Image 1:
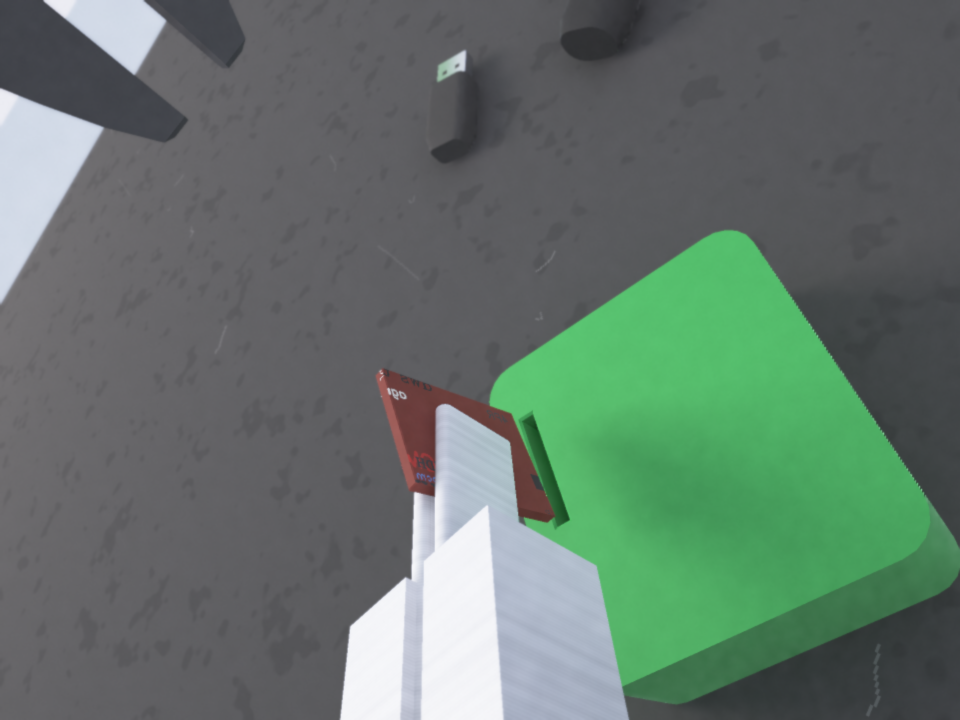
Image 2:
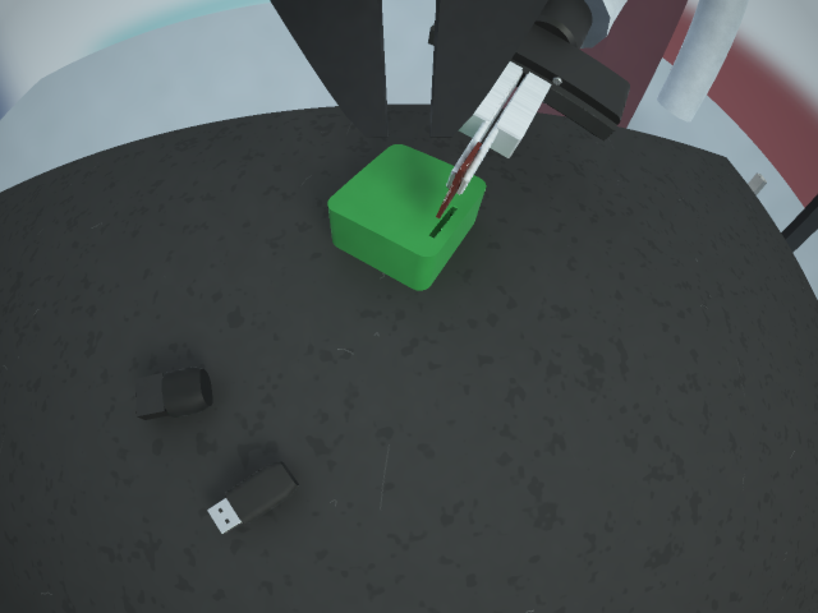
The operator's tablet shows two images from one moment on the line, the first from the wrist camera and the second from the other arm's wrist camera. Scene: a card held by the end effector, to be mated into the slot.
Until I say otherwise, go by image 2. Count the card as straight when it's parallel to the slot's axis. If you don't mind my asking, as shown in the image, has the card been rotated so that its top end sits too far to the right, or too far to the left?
Its top end sits 10° too far to the right.
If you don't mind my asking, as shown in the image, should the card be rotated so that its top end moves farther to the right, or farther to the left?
Its top end should move 10° farther to the left.
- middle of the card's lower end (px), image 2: (447, 202)
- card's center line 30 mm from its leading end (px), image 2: (469, 158)
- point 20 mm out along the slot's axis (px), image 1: (484, 435)
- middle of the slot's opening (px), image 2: (443, 220)
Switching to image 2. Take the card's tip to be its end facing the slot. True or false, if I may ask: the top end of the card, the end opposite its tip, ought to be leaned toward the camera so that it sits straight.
False
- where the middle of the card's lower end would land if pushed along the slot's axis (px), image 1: (554, 478)
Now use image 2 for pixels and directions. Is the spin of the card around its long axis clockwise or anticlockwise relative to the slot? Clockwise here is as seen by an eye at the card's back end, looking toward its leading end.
anticlockwise
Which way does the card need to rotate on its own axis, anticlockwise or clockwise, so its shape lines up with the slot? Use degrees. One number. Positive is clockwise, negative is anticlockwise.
+5
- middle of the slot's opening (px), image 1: (543, 467)
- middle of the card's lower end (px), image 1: (529, 465)
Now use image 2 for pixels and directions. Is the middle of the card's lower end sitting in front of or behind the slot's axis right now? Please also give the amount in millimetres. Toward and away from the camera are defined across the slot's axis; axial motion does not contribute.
behind, 3.7 mm
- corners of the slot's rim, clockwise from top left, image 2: (452, 205), (457, 207), (434, 237), (428, 234)
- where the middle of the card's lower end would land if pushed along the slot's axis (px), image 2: (444, 215)
